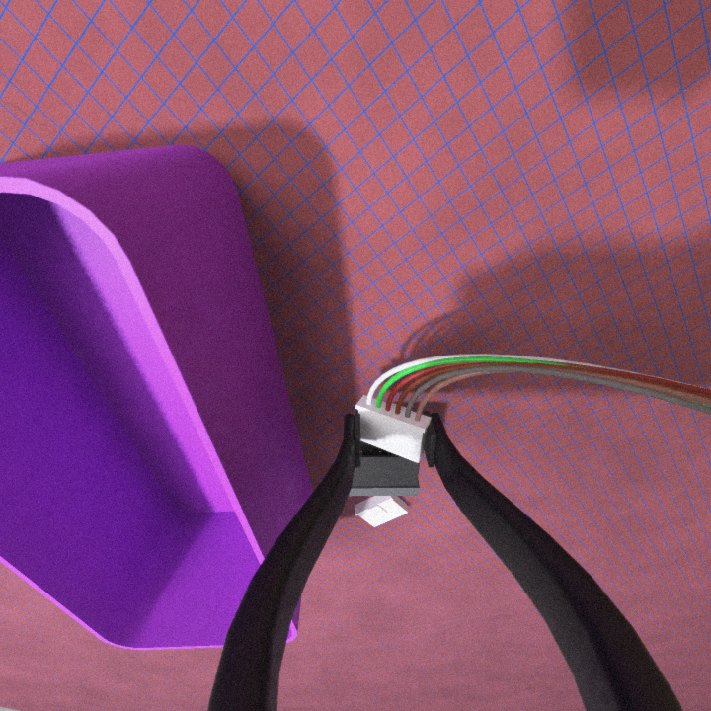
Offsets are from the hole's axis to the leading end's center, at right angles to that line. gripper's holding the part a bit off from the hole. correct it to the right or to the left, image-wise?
to the left
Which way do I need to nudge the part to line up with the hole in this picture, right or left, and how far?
Left, 2.3 mm
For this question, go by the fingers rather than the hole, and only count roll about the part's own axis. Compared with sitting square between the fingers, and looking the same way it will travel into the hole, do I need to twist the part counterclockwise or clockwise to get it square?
counterclockwise
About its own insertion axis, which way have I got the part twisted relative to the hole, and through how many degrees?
Clockwise, through 28 degrees.
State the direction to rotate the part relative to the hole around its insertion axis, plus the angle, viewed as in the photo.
counterclockwise, 28°
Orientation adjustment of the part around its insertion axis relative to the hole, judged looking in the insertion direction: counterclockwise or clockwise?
counterclockwise
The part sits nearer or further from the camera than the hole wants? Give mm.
Nearer, 3.7 mm.
